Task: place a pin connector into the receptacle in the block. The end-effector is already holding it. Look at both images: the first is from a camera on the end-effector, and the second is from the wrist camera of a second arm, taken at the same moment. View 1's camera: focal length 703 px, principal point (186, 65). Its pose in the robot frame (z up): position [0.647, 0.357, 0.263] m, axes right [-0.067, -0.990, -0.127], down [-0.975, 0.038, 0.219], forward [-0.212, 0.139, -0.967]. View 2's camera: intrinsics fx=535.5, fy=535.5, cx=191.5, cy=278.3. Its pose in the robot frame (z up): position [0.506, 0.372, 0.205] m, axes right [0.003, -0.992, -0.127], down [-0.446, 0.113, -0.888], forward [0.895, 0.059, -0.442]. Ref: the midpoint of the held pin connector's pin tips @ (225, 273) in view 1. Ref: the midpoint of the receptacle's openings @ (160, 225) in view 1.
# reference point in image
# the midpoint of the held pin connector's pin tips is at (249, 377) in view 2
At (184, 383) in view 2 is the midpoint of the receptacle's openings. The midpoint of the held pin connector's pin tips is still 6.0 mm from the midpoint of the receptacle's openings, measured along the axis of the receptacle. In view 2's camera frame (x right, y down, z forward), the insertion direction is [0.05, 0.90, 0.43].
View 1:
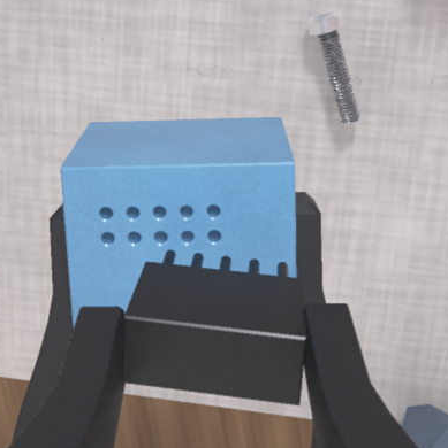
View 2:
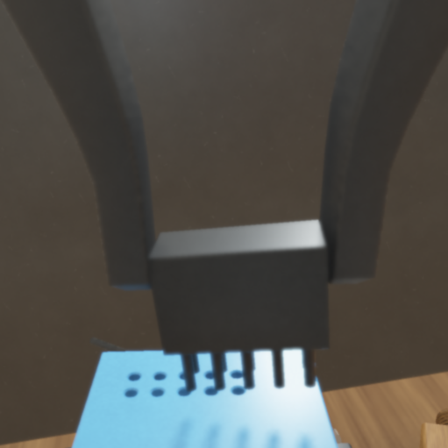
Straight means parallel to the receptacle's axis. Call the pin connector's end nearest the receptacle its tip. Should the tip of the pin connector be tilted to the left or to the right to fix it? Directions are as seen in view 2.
The tip should be tilted to the left.
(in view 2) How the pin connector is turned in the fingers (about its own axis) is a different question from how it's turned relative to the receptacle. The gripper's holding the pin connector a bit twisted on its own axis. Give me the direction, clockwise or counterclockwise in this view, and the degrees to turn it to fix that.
Counterclockwise, 5°
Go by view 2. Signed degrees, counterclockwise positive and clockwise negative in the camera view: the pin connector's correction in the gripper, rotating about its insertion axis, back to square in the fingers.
5°
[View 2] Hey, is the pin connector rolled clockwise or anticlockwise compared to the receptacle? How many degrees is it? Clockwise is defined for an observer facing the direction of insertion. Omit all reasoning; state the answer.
clockwise, 5°
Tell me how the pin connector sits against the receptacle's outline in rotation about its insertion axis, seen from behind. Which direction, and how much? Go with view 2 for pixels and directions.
Clockwise, 5 degrees
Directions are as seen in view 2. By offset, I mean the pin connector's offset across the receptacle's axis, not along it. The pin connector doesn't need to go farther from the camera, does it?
Yes, it does.
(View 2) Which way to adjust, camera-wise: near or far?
Far.
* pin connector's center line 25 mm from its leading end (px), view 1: (212, 356)
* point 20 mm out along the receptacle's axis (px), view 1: (149, 278)
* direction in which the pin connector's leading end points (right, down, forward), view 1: [0.13, -0.20, 0.97]
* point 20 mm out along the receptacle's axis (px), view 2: (178, 290)
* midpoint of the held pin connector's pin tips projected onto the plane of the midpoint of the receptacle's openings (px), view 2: (249, 404)
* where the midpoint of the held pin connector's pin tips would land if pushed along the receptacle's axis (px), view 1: (225, 258)
